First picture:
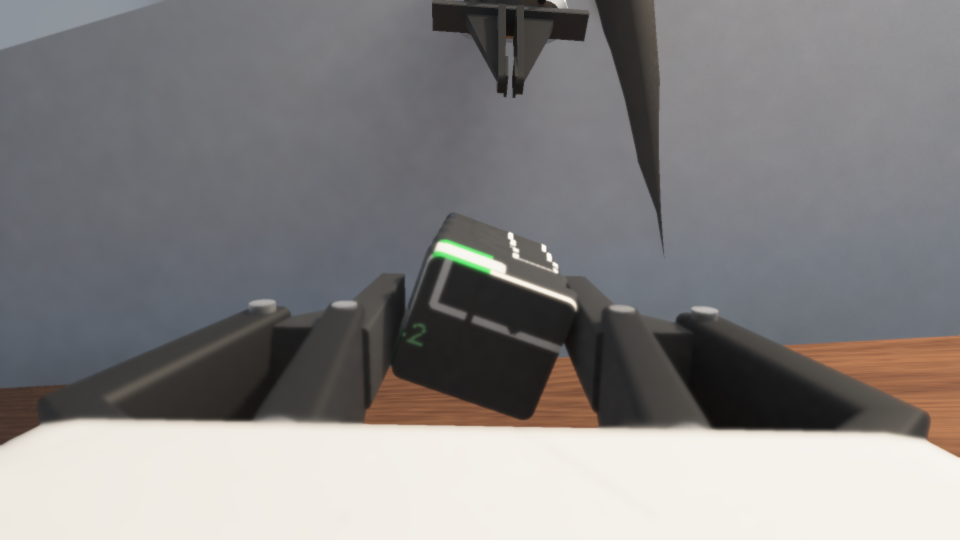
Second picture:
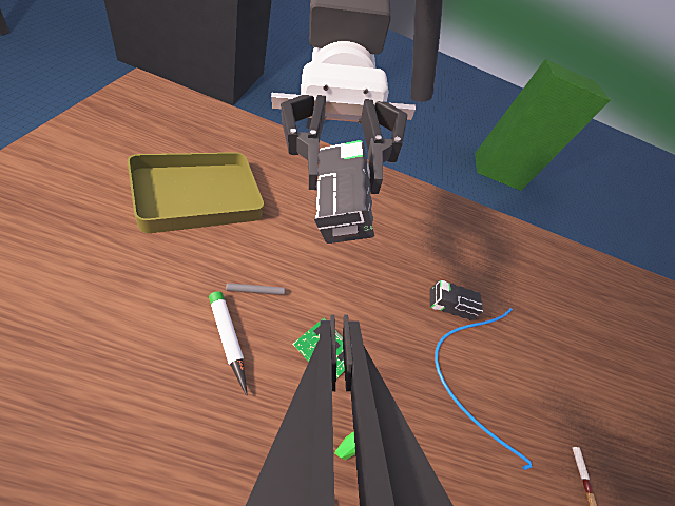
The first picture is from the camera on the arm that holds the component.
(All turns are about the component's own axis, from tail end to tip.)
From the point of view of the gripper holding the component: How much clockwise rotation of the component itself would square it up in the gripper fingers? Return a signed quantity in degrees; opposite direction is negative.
-19.4
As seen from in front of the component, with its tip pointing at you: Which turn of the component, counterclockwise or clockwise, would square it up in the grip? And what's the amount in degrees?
clockwise, 19.4 degrees
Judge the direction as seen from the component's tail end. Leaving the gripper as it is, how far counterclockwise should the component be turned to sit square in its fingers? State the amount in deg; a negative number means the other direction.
19.4
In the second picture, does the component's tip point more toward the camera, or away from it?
toward
